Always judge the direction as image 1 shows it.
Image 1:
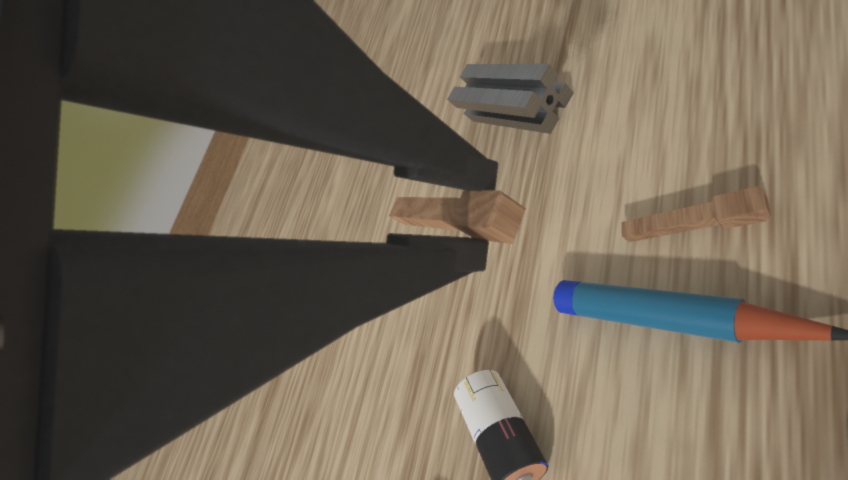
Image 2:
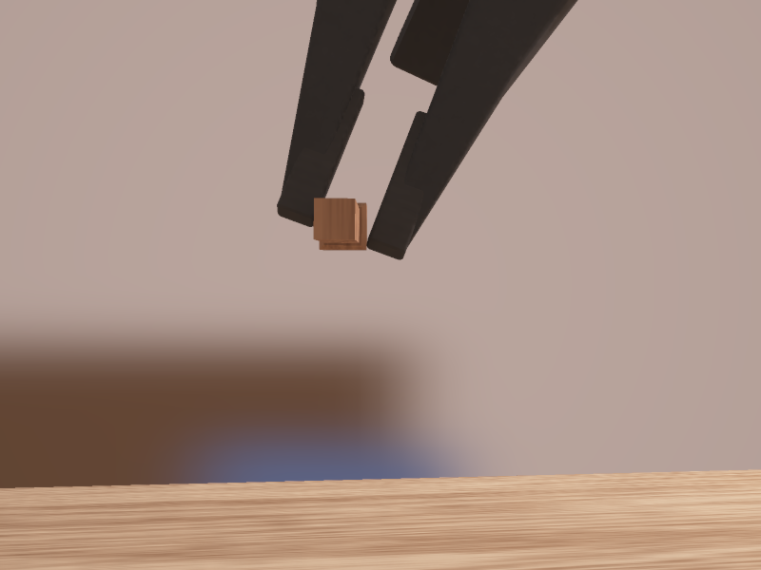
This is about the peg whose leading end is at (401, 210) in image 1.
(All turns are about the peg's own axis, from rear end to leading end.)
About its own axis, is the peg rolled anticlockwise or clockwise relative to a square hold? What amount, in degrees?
19.9° clockwise

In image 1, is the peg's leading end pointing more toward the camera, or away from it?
away
